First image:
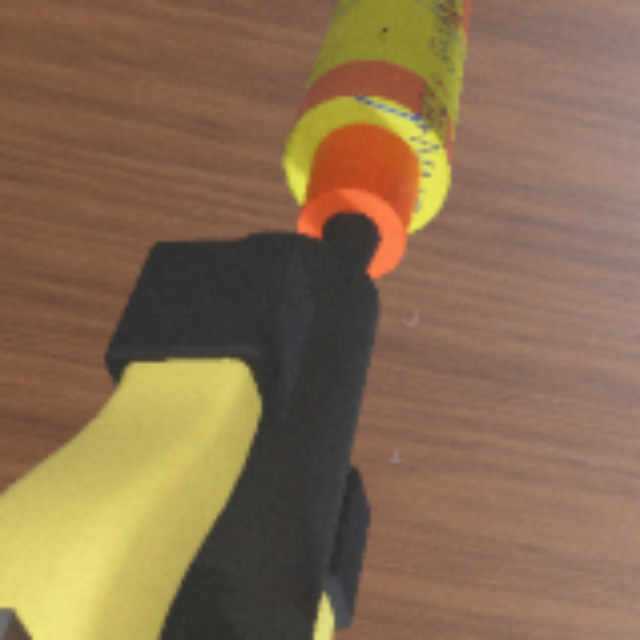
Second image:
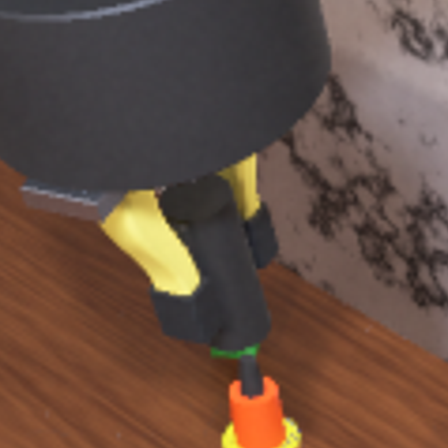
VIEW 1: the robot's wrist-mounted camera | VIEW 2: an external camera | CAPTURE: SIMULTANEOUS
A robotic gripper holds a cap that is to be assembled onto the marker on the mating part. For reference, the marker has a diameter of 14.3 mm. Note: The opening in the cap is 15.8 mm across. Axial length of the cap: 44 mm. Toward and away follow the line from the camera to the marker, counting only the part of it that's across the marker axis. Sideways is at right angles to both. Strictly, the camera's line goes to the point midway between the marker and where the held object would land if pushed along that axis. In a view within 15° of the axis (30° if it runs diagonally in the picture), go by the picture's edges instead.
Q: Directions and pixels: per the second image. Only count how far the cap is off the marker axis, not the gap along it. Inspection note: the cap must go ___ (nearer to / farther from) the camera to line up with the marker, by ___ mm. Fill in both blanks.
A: Nearer to, 4 mm

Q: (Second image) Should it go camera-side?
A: Yes.

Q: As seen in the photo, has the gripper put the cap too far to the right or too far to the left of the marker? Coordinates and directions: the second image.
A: It has put it too far to the left.

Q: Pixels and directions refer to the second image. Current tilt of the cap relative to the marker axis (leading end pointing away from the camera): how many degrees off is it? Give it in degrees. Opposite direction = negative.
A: 3.5

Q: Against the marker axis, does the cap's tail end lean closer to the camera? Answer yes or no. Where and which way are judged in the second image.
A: Yes

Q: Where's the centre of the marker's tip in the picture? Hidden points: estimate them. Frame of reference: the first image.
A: x=340, y=284

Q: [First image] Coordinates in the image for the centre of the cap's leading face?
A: x=294, y=297

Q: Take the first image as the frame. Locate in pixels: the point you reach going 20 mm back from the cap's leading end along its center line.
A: x=257, y=428

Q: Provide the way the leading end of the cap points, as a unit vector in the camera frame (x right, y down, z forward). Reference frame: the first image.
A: [-0.02, -0.69, 0.72]

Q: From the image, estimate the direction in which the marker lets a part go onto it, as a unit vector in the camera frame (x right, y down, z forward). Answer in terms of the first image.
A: [-0.07, -0.60, 0.79]

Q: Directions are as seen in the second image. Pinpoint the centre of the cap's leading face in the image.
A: x=237, y=329

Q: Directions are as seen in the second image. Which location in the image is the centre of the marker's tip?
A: x=247, y=358

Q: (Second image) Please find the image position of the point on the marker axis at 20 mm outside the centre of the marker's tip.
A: x=236, y=296

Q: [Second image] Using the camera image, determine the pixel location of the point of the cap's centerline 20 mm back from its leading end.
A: x=219, y=270

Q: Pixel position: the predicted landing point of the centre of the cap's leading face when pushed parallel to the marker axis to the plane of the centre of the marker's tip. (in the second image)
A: x=241, y=349

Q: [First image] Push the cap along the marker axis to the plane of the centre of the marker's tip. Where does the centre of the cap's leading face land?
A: x=303, y=265

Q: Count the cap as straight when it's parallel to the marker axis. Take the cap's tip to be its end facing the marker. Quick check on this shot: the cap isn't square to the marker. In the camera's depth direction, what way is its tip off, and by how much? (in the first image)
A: Toward the camera, 6.9°
